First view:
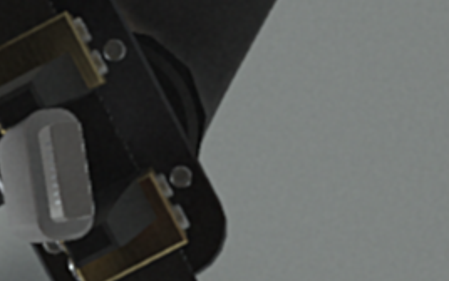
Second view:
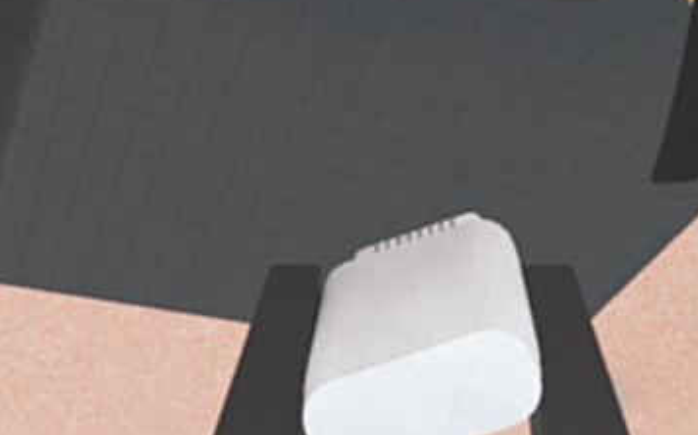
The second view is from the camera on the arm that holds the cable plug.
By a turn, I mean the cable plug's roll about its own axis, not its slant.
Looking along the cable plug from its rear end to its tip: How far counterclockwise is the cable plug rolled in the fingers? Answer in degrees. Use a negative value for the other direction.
+20

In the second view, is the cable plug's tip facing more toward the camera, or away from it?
away

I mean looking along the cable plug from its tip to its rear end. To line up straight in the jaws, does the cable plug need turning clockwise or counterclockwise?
counterclockwise

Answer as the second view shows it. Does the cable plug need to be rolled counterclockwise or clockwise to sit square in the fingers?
clockwise

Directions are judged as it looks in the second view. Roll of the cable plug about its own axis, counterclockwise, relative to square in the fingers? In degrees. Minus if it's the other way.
+20
